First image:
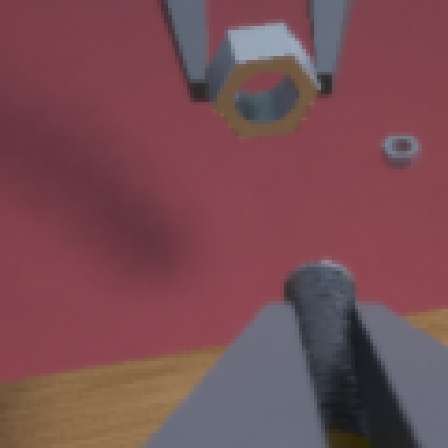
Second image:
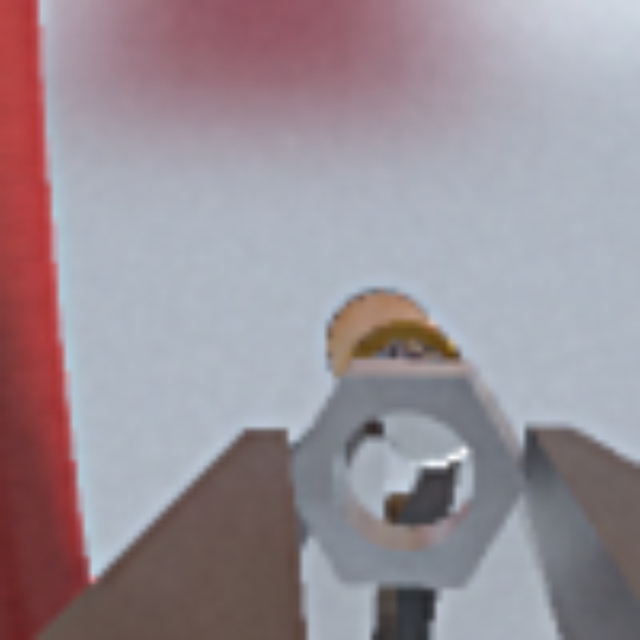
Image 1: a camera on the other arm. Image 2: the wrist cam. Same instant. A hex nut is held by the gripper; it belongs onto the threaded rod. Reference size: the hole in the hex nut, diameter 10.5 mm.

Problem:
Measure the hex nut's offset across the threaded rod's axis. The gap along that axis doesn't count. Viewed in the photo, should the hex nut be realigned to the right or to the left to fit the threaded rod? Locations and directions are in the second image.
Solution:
Right

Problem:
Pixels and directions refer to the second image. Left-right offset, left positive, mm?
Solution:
6.3 mm

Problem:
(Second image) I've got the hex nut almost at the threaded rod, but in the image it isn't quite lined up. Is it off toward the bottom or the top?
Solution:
top

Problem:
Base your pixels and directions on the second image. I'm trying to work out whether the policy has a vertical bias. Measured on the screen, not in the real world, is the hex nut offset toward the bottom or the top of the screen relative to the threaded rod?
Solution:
Top

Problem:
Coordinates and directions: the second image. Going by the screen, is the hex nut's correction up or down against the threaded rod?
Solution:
The correction is down on the screen.

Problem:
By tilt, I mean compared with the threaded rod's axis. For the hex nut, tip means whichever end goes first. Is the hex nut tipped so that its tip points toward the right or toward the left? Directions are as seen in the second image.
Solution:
Its tip points toward the right.

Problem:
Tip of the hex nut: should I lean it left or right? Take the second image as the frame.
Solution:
Left.

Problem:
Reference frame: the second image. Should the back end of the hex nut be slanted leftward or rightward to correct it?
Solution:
It should be slanted rightward.
